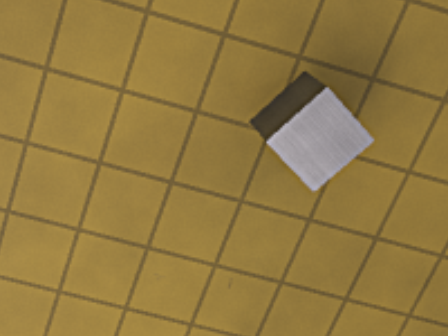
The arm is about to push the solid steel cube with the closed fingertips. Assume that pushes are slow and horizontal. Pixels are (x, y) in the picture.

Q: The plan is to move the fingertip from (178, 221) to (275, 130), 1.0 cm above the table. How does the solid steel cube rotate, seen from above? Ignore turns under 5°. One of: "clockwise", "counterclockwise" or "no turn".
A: clockwise
